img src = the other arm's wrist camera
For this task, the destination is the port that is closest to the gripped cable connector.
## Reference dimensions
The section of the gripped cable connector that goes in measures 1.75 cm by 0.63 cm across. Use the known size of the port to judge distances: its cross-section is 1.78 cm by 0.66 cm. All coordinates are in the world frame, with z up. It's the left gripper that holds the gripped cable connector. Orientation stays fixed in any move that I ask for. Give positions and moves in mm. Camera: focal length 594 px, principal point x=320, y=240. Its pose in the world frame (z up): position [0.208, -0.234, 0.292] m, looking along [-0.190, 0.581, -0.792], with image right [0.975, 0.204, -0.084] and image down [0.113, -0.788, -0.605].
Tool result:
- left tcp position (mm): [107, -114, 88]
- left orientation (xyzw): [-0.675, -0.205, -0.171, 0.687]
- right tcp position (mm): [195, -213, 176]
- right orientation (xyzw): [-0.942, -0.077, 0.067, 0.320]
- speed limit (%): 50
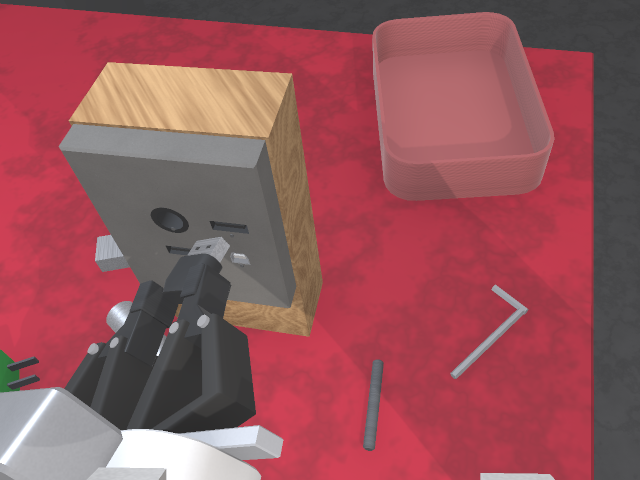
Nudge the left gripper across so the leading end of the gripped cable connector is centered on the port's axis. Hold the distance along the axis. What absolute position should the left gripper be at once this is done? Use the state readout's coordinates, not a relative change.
[111, -114, 87]

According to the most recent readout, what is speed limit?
50%
